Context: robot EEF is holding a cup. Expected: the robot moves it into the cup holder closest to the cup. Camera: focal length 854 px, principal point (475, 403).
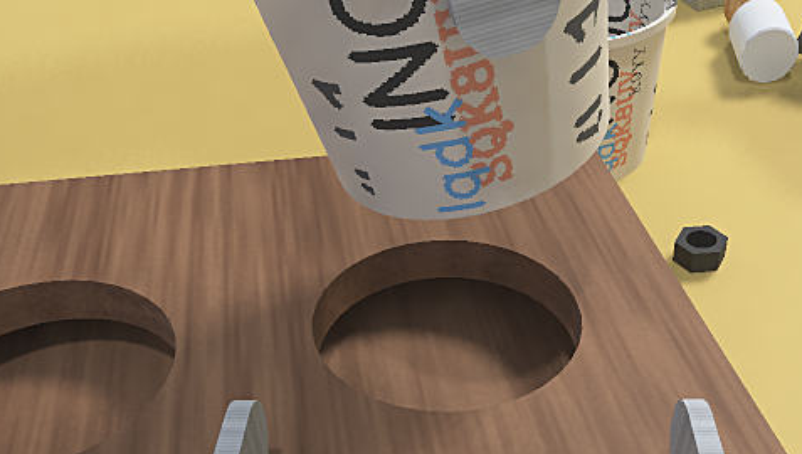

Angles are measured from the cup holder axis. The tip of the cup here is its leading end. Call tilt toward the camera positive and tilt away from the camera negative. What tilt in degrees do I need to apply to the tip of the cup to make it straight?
+3°

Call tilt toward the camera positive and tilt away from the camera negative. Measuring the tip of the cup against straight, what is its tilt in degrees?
-3°

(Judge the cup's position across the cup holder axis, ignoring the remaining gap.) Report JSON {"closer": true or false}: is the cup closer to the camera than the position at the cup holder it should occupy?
{"closer": false}

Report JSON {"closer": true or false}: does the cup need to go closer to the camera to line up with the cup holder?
{"closer": true}

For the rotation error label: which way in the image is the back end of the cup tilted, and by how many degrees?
Left, 13°

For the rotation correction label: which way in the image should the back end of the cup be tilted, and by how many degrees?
Right, 13°

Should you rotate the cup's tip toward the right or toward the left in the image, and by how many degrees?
Toward the left, 13°

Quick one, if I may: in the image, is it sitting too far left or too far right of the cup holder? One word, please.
right
